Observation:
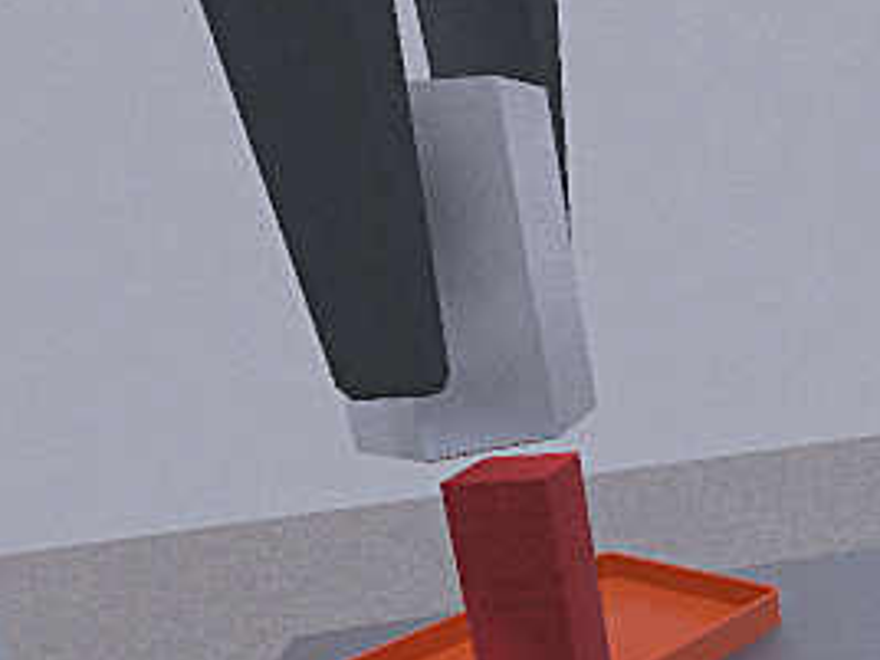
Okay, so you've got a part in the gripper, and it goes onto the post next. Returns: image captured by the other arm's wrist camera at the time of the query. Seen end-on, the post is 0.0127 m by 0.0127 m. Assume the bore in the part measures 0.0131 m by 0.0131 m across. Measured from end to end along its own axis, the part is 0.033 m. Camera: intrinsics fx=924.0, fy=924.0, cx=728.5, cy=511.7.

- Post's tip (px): (512, 467)
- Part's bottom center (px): (481, 429)
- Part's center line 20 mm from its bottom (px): (442, 238)
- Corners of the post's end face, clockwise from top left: (436, 485), (484, 457), (581, 451), (543, 479)
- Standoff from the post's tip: 5.9 mm
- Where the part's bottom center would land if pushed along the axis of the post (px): (491, 482)
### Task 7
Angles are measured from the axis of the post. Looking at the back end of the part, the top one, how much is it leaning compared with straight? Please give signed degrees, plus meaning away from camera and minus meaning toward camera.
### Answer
-1.8°
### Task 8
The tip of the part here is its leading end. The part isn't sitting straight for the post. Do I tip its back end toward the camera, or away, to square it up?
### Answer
Away
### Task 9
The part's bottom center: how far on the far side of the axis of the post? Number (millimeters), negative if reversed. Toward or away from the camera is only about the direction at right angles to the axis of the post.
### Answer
-6.0
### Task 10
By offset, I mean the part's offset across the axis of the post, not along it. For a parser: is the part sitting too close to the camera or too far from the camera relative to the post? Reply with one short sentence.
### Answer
It is too close to the camera.
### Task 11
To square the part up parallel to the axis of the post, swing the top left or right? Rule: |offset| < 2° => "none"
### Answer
none
